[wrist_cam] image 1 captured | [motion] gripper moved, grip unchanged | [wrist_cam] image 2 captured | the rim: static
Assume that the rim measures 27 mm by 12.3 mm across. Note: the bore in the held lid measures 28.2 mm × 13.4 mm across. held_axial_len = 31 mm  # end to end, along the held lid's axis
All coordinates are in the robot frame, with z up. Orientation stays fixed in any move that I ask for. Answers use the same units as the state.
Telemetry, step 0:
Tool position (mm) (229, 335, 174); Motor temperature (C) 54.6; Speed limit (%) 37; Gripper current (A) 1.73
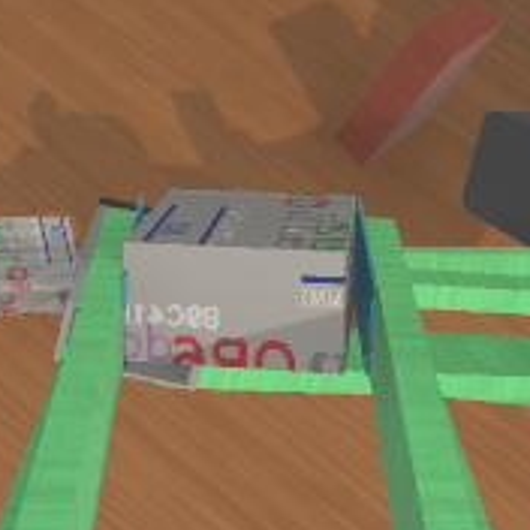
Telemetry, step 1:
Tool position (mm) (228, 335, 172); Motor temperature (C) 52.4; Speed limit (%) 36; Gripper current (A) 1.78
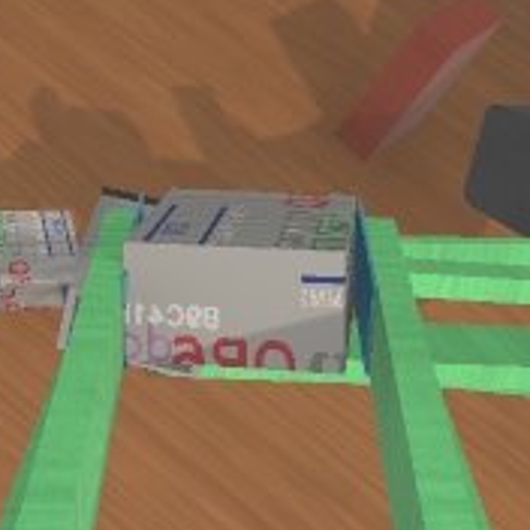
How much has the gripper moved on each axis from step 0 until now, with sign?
(-1, 0, -2)
